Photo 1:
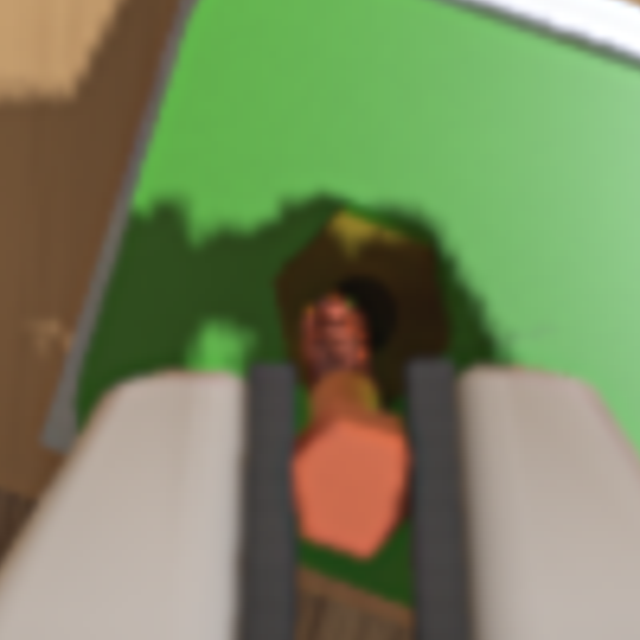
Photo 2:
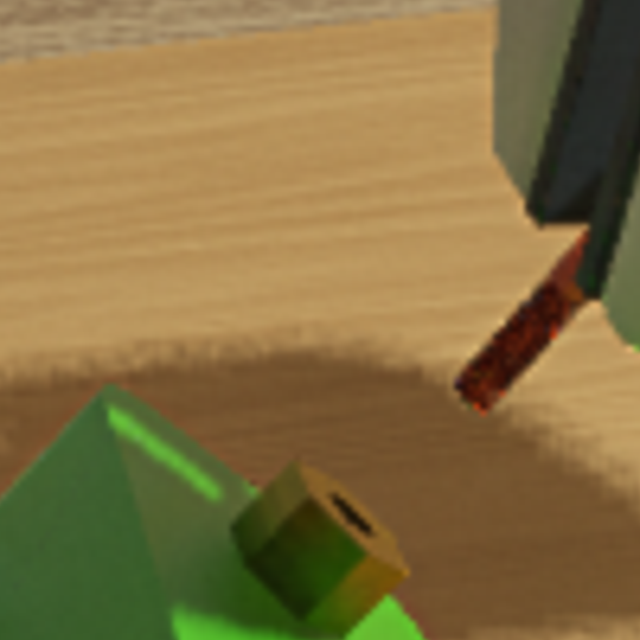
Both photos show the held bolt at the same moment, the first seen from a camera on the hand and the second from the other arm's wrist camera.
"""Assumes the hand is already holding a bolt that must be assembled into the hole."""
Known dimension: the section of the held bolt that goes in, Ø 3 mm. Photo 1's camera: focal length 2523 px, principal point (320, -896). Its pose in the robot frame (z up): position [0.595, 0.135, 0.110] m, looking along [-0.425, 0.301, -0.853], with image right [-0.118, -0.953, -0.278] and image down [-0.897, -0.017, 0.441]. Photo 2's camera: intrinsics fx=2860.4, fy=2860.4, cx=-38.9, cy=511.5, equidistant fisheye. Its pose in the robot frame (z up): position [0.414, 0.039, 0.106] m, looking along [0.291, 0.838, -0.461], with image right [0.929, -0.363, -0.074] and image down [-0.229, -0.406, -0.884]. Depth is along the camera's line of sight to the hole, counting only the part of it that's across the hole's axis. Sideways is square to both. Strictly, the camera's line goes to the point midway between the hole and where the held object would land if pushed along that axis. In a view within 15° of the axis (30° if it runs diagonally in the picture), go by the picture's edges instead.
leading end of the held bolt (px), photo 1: (333, 330)
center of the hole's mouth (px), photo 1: (361, 314)
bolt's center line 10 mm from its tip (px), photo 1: (344, 414)
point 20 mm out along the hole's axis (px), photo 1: (328, 388)
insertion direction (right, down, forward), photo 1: [0.09, 0.29, 0.95]
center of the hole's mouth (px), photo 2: (352, 515)
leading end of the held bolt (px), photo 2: (471, 396)
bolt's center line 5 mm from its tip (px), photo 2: (524, 336)
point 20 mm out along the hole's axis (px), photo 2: (588, 272)
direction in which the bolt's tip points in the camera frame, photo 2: [-0.55, 0.68, 0.49]
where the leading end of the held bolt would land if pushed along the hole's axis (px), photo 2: (355, 514)
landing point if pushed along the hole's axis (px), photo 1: (349, 297)
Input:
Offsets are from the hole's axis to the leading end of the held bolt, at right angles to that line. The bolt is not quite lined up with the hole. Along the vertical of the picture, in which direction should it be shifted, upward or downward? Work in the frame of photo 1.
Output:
Downward
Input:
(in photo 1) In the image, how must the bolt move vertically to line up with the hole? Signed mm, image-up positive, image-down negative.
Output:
-1 mm
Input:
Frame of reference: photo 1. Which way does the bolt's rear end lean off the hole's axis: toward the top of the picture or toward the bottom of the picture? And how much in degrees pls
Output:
11° down
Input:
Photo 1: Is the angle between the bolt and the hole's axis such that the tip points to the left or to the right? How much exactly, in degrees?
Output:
7° left
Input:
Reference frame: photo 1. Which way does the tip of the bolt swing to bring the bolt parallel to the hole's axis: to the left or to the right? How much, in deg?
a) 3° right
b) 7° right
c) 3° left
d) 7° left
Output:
b
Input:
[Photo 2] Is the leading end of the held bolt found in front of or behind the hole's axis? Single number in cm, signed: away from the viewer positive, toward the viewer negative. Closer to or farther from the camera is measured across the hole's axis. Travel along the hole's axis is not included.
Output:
0.1
